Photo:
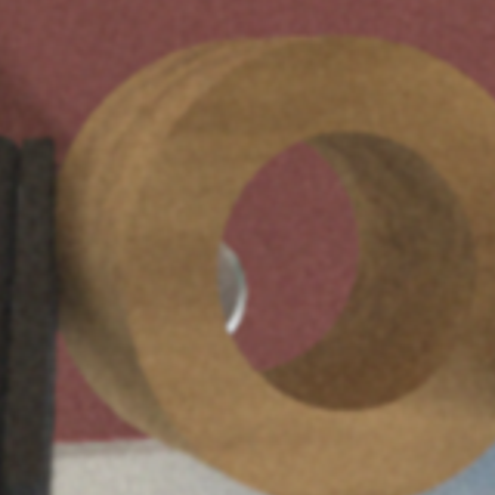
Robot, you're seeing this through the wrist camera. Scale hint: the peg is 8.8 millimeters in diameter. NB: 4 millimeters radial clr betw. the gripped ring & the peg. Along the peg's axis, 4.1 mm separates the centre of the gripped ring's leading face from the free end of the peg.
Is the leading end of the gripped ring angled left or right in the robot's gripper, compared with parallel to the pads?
Left

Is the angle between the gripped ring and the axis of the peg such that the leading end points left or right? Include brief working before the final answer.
Leading end at [244, 247]
10 mm back along its center line: [294, 258]
If it were straight, that would be at [281, 268]
The difference has a component of 12.7 px right
At about 14.98 px/mm, that's 12.7 / 14.98 = 0.8 mm
Its tail end leans asin(0.8 / 10) = 5° that way, so its leading end points left
Final answer: Left

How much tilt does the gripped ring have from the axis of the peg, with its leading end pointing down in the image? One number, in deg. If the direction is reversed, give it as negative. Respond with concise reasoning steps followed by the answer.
Leading end at [244, 247]
10 mm back along its center line: [294, 258]
If it were straight, that would be at [281, 268]
The difference has a component of 9.8 px up in the image
At about 15.6 px/mm, that's 9.8 / 15.6 = 0.6 mm
Its tail end leans asin(0.6 / 10) = 3° that way, so its leading end points down in the image
Final answer: 3

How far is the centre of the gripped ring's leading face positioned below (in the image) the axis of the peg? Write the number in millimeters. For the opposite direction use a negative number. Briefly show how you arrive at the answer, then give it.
Leading end at [244, 247], peg at [187, 293]
Gap along the axis ≈ 4.1 mm
Pushed straight on, it lands at [230, 238]
Its miss has a component of 53.8 px up in the image
Scale that way ≈ 14.36 px/mm
Offset = 53.8 / 14.36 = 3.7 mm
Final answer: -3.7

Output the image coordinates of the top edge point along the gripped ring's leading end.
[239, 39]

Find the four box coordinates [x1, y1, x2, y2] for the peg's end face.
[134, 239, 238, 347]

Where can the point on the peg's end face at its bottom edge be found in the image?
[187, 348]

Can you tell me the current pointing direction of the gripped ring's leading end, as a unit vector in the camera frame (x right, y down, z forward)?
[-0.26, 0.12, 0.96]
